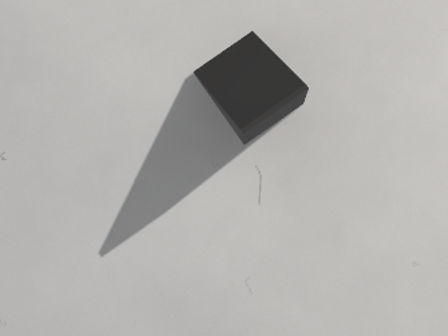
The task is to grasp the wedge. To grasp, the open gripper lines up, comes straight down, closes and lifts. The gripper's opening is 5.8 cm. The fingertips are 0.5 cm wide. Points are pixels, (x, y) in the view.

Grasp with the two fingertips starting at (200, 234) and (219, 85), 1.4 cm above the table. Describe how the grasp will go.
A finger hits the wedge on the way in.
